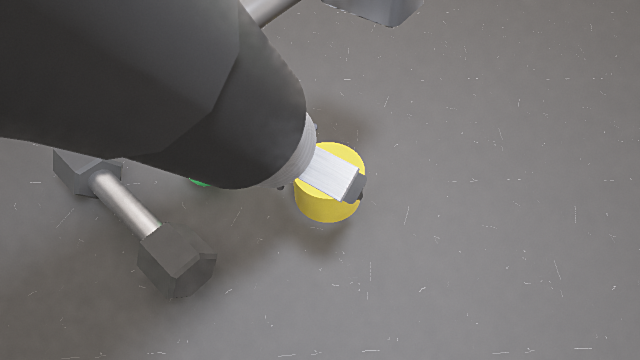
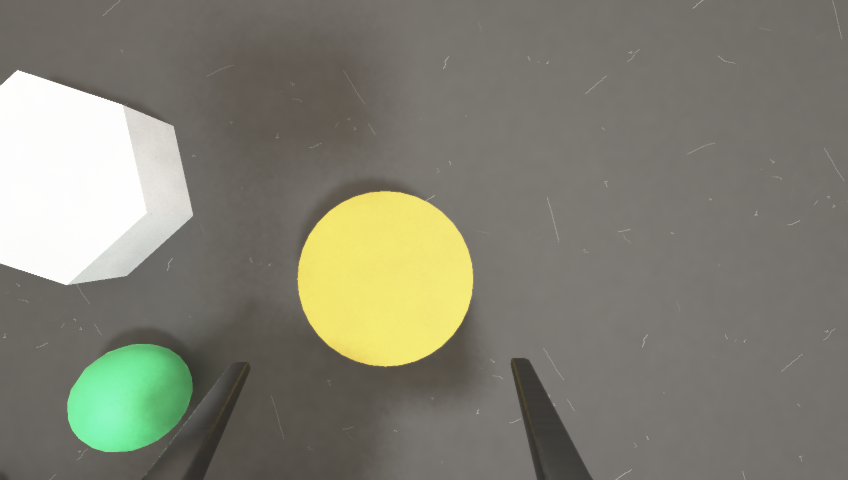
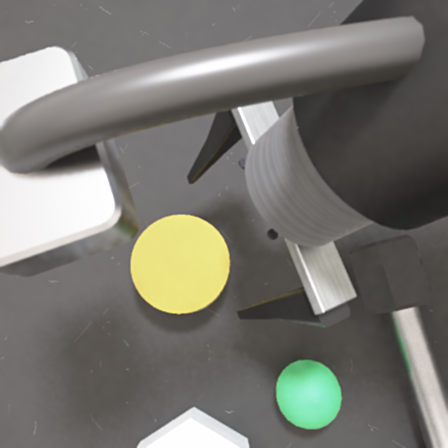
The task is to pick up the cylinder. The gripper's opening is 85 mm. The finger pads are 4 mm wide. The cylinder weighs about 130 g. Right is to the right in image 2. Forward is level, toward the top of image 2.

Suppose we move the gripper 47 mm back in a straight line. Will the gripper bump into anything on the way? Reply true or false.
false
